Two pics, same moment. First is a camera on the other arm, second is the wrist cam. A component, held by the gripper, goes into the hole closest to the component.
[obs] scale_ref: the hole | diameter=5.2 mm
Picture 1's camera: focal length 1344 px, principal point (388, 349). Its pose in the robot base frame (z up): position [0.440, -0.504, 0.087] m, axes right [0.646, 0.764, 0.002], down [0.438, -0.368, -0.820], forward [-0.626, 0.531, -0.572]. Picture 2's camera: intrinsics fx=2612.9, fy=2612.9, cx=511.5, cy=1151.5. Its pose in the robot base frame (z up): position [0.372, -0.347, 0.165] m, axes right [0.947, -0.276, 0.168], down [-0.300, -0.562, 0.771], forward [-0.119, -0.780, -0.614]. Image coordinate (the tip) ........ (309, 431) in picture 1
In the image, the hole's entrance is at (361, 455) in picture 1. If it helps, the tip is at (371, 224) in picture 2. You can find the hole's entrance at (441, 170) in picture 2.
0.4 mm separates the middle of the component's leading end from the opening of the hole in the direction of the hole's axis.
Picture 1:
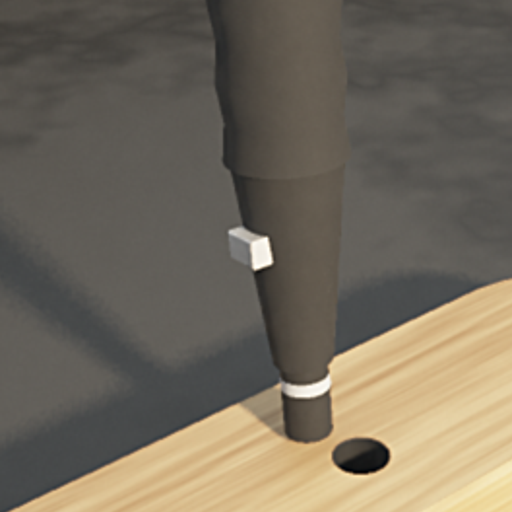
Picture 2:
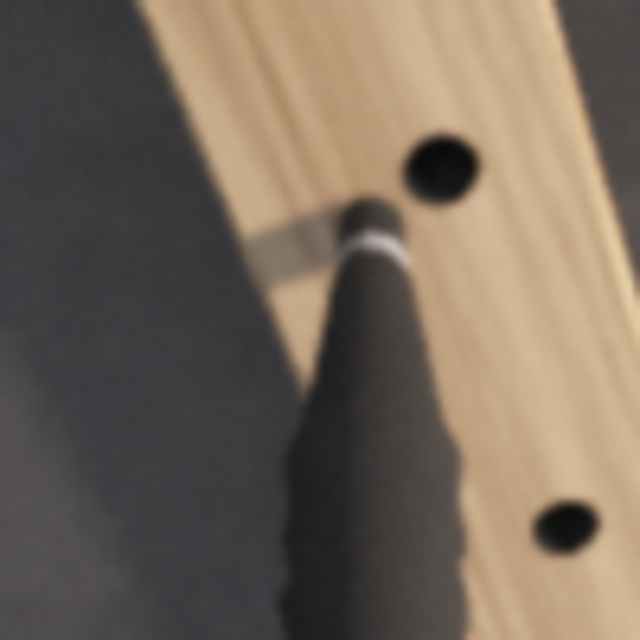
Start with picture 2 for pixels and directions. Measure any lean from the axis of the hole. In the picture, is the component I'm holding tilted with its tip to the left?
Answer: No

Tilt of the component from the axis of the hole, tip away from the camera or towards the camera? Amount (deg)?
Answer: 2° away

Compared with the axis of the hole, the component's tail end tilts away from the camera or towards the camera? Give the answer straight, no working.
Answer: towards

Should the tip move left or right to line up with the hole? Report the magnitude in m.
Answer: 0.0054 m right

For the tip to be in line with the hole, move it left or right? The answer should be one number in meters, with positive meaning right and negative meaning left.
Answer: 0.0054

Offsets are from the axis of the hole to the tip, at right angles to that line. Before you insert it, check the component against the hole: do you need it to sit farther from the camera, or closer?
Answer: Closer

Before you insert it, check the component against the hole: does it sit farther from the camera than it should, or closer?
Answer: Farther
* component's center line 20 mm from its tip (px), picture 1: (293, 232)
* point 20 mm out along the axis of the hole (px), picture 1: (359, 267)
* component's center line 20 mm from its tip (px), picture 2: (373, 403)
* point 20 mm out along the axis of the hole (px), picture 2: (490, 347)
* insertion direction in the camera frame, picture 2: [-0.17, -0.77, 0.61]
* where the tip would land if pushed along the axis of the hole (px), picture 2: (370, 221)
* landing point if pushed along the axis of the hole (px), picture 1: (309, 434)

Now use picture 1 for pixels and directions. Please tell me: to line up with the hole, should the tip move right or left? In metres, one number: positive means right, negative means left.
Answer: 0.0048
